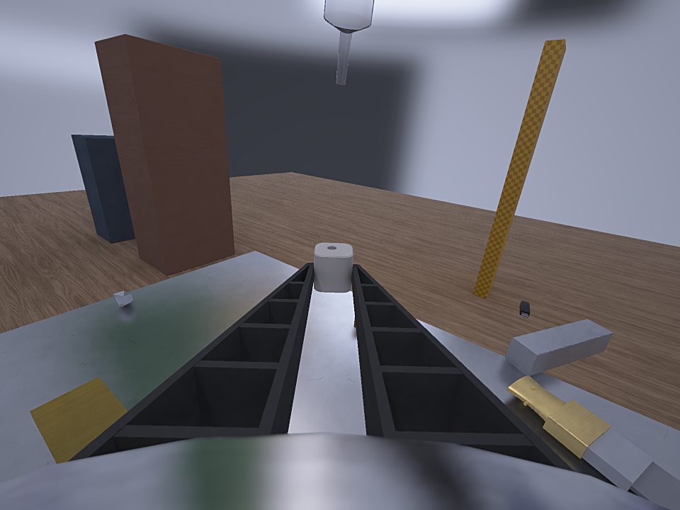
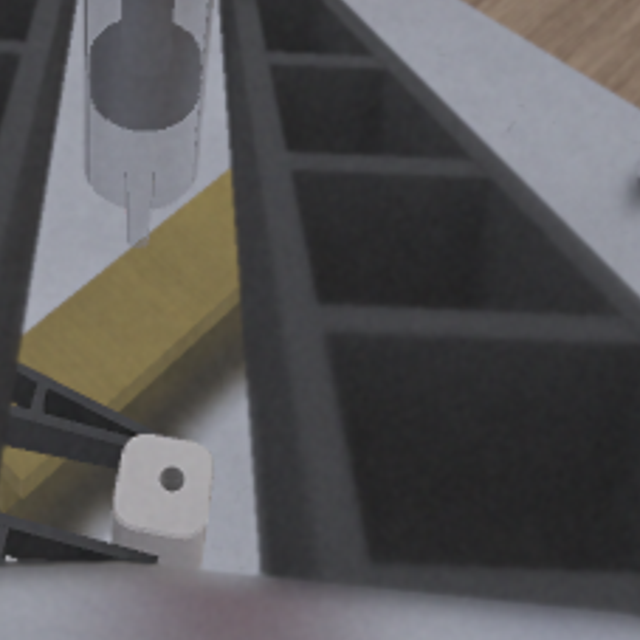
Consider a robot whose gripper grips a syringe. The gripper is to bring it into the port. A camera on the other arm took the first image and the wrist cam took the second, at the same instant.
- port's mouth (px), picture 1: (331, 247)
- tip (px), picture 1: (340, 84)
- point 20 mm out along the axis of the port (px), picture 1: (333, 207)
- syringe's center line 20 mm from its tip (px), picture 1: (347, 18)
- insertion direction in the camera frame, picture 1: [-0.04, 0.92, 0.39]
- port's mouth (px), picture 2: (172, 479)
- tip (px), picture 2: (137, 238)
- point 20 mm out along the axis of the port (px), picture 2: (177, 418)
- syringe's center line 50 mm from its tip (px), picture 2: (147, 10)
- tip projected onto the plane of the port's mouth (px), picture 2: (126, 477)
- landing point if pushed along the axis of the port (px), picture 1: (334, 254)
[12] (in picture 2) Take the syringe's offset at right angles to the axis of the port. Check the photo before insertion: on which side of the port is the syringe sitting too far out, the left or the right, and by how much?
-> The left, 8.5 mm
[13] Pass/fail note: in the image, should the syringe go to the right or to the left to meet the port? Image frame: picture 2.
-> To the right
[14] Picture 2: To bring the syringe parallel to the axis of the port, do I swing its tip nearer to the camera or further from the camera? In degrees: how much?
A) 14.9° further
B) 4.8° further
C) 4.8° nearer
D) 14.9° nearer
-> C
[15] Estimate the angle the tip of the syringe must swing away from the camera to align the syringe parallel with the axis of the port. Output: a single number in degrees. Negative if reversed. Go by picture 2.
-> -4.8
